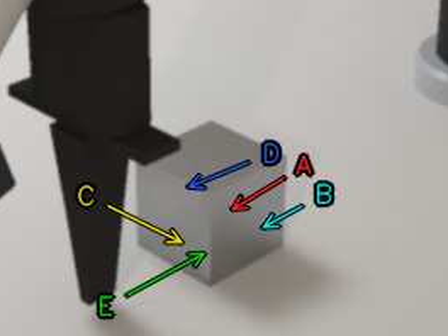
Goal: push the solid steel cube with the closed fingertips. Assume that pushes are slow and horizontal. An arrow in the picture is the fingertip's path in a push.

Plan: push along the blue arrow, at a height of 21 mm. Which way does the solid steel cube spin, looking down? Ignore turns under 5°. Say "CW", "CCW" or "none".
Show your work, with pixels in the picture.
The push goes from (248, 162) to (189, 186).
In the picture, it goes mostly left.
The center of mass is at (210, 201). Projected to the push's height, it's at (210, 209).
The push's line passes above the center of mass.
Pushing left, above the center of mass, turns it counterclockwise.
Answer: CCW
